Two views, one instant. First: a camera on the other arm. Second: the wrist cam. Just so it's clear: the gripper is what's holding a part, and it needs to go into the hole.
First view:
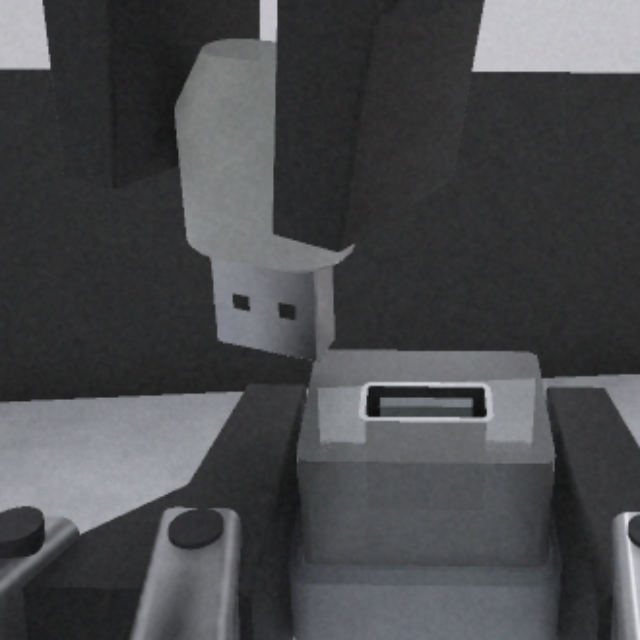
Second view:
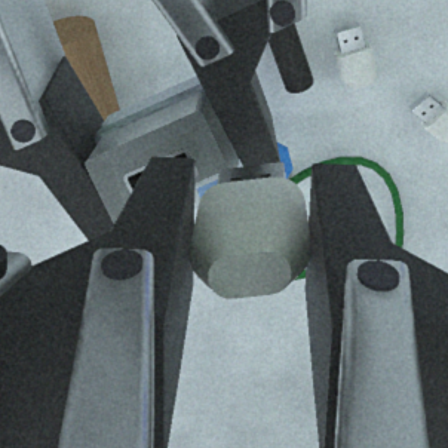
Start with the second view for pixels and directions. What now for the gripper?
Roll the part 17.1° counterclockwise, as seen from its back end. Shift the part 16.9 mm left and 4.3 mm away from the camera. Then slide it straight in.
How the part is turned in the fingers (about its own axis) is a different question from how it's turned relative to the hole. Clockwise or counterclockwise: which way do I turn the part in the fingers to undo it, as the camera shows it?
clockwise
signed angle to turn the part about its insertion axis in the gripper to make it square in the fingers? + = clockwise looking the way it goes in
+9.5°
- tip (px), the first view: (276, 340)
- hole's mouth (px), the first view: (426, 401)
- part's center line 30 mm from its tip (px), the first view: (260, 78)
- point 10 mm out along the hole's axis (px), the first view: (426, 319)
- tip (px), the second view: (252, 177)
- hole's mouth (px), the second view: (160, 175)
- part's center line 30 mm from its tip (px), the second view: (249, 264)
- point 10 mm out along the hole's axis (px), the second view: (152, 198)
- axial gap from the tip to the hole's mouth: 2.8 mm
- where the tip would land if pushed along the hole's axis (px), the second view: (252, 170)
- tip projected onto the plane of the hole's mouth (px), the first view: (277, 362)
